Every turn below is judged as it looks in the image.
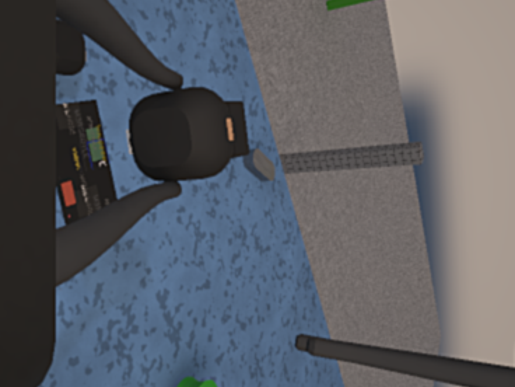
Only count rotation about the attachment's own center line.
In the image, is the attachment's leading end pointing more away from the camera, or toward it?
Away
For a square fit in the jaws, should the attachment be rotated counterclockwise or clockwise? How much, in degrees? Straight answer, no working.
Clockwise, 6 degrees
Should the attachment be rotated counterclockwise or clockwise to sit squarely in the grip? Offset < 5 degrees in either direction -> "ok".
Clockwise
